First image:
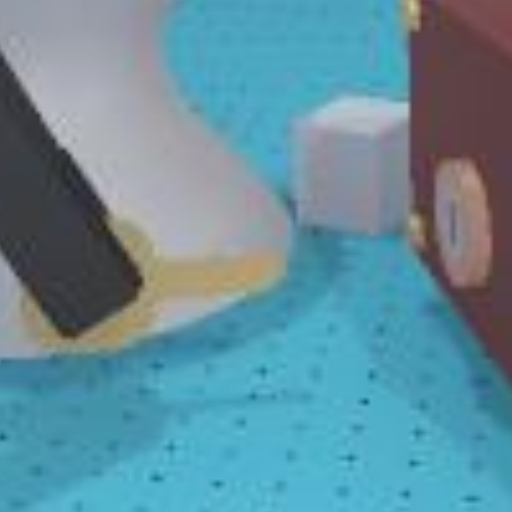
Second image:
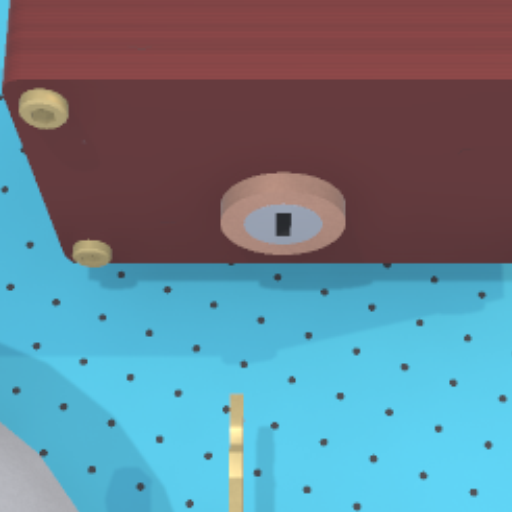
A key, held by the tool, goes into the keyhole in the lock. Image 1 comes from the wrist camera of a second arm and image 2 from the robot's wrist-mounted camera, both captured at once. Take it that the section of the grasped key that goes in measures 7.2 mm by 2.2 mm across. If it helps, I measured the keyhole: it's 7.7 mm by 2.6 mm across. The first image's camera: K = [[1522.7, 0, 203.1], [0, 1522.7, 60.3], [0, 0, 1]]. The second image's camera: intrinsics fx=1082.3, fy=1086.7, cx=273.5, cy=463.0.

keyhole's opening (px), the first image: (451, 223)
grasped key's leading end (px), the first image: (282, 266)
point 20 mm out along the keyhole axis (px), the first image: (334, 234)
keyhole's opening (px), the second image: (283, 224)
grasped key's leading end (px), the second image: (237, 396)
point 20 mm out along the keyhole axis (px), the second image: (283, 334)
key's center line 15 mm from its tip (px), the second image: (236, 482)
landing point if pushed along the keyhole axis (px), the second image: (238, 247)
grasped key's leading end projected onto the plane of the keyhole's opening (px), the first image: (439, 251)
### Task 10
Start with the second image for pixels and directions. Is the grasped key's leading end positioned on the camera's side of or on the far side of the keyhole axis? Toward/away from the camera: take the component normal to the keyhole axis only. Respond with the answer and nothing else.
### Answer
far side
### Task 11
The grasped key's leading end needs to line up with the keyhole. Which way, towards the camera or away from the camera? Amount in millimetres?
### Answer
towards, 8.0 mm
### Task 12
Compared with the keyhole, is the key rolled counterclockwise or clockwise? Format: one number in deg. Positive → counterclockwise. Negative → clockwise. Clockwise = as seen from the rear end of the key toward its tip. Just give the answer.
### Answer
0.0
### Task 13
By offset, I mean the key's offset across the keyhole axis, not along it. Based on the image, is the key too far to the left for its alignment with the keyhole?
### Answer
Yes
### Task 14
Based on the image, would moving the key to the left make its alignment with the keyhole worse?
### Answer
Yes
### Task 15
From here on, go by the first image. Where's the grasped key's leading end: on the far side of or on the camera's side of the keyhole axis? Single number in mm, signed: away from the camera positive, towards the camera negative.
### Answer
10.1
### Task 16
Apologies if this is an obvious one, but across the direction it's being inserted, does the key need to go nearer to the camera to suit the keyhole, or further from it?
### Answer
nearer
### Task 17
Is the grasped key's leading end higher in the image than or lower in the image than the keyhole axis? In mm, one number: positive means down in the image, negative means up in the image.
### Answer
4.5
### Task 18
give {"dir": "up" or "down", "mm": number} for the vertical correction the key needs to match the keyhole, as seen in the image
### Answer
{"dir": "up", "mm": 4.5}
